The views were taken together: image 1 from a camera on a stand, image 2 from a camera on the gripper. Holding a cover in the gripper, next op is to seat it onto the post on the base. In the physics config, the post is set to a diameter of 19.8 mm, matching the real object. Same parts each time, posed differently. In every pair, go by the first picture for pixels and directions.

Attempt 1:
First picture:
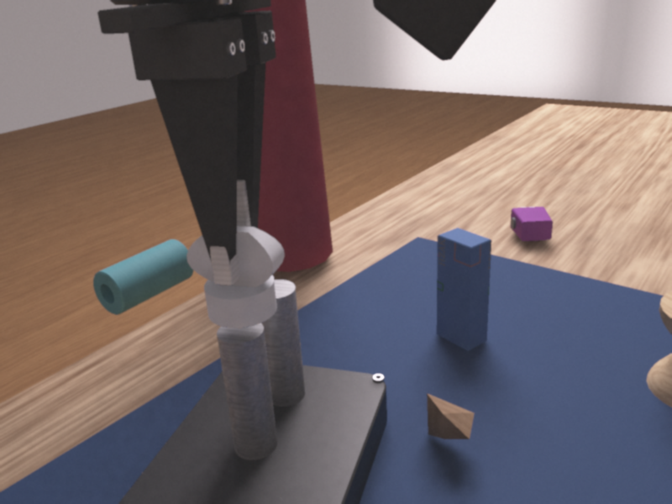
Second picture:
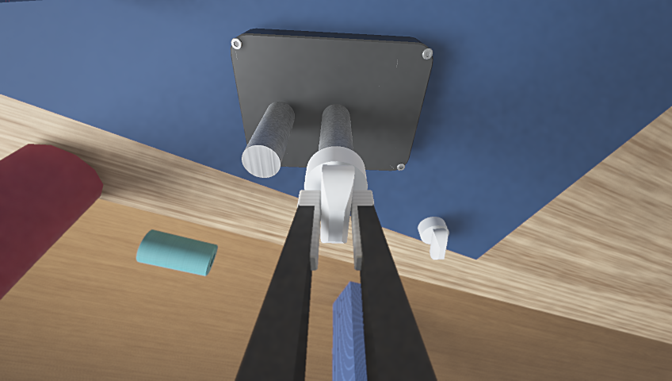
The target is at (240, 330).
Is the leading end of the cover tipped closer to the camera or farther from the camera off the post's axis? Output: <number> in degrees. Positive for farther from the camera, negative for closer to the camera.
0

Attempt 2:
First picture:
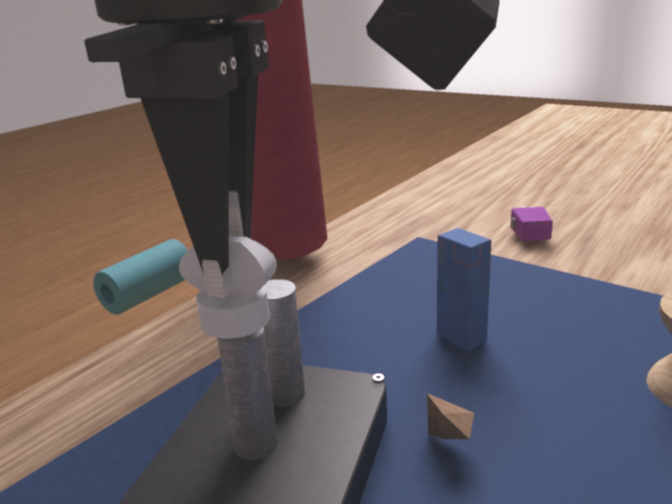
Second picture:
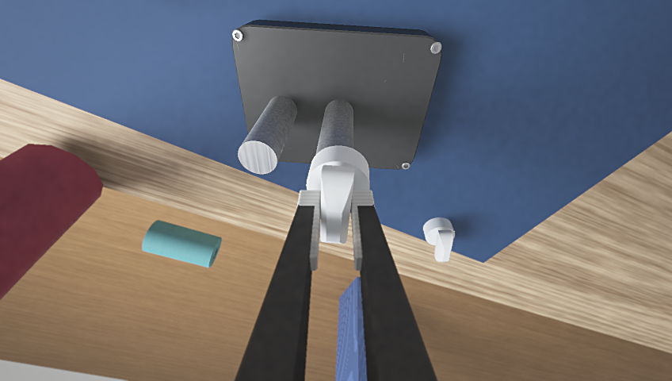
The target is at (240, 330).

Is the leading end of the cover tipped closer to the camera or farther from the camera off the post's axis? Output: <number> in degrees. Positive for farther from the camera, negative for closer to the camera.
-1

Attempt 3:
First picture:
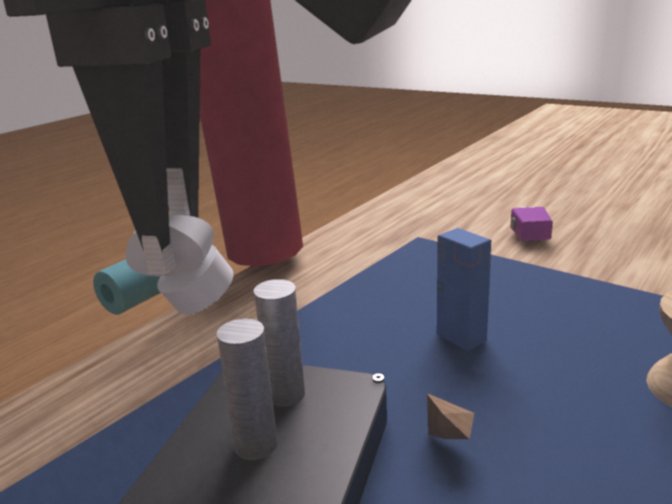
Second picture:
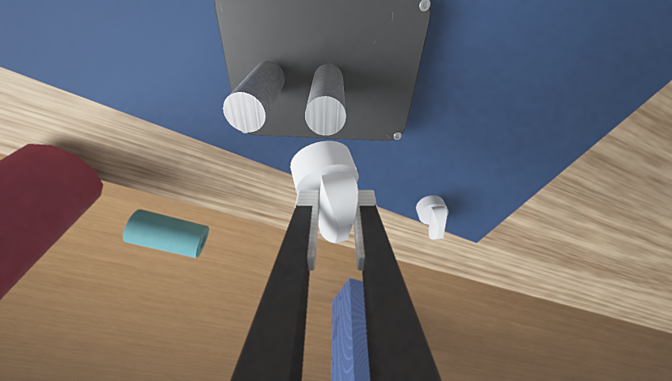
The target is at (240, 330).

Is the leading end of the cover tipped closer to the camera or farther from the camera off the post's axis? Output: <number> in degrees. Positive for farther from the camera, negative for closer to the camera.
+5

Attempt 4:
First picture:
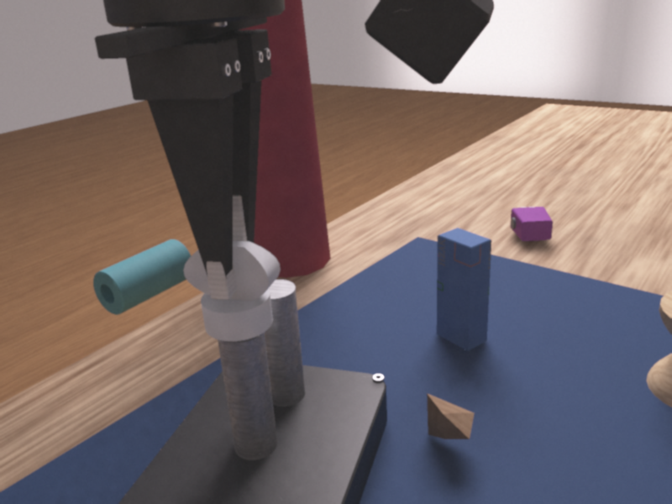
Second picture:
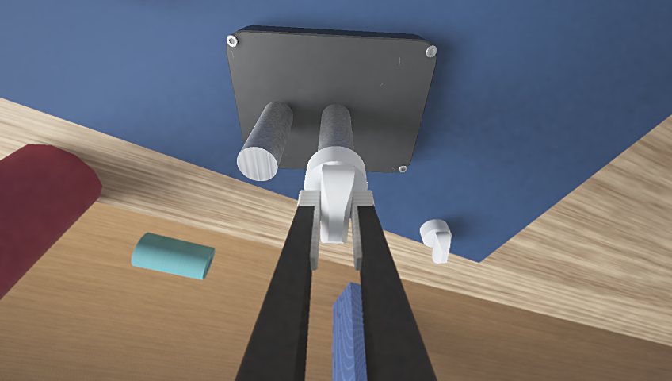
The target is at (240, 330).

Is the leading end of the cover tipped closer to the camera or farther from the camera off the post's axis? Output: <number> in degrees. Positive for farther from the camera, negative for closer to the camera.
0

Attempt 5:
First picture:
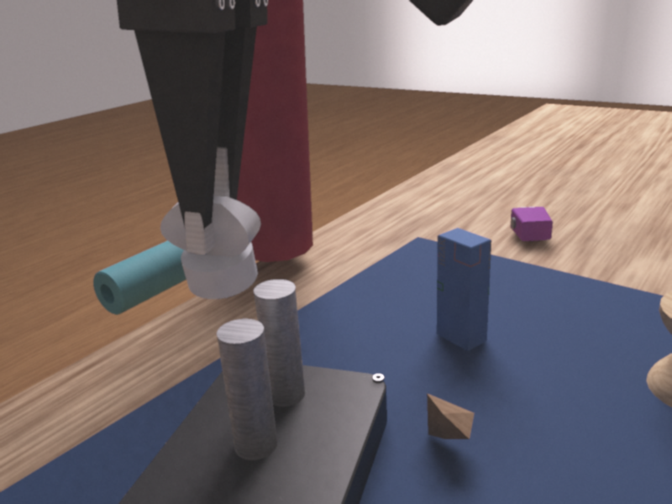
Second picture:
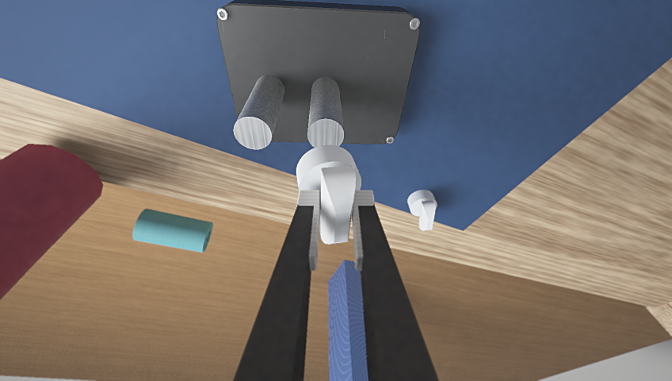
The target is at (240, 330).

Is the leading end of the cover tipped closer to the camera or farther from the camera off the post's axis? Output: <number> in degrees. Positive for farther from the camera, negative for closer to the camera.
+8

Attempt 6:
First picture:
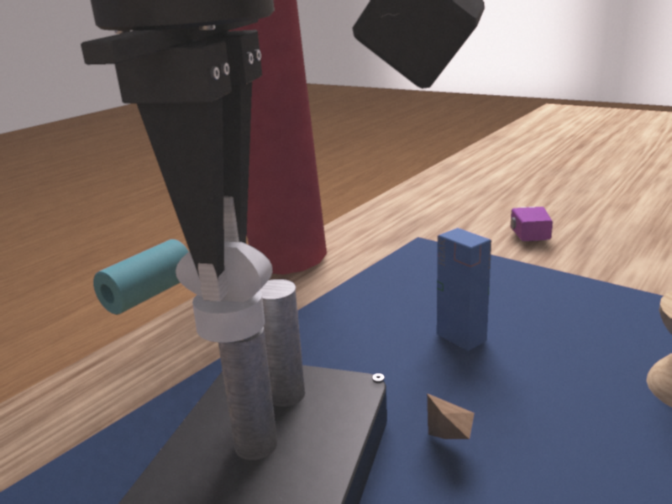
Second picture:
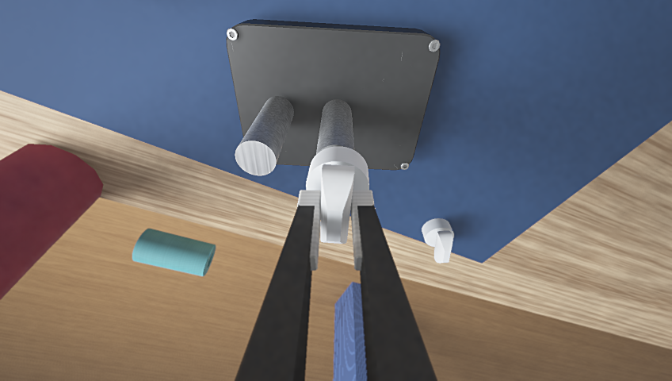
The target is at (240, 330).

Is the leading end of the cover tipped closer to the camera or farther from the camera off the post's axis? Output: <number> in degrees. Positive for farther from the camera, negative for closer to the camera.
-2
